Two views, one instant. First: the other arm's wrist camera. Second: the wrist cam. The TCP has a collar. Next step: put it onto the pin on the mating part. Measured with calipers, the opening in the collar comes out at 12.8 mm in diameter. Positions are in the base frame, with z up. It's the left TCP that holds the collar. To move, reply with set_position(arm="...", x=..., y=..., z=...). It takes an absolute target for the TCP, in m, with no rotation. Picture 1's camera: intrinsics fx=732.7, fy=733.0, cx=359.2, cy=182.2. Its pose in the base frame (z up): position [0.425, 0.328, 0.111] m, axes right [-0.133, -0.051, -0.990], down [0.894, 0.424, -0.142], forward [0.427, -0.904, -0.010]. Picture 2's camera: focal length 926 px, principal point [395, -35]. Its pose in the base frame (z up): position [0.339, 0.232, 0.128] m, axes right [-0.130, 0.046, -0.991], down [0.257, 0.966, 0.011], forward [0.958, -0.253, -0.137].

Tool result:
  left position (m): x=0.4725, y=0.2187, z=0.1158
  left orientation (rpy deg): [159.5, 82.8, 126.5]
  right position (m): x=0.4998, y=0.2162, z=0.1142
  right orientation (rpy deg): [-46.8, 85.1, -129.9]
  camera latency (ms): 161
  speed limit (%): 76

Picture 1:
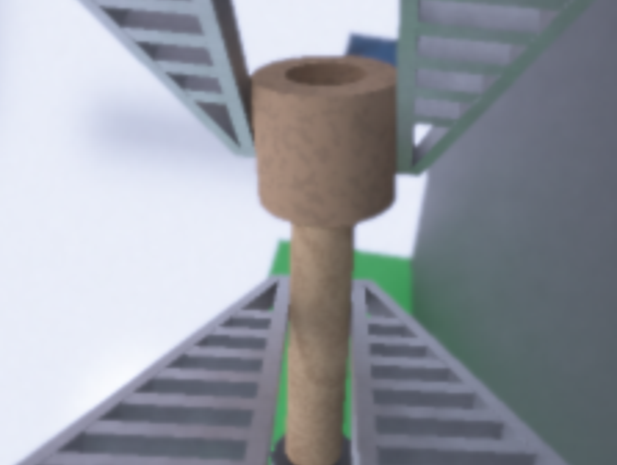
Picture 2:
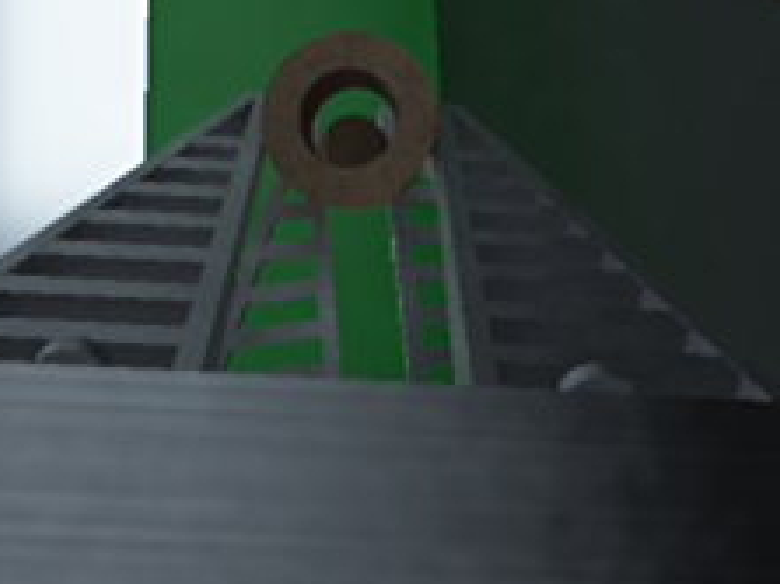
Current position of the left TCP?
x=0.4725, y=0.2187, z=0.1158
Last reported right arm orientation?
[-46.8, 85.1, -129.9]
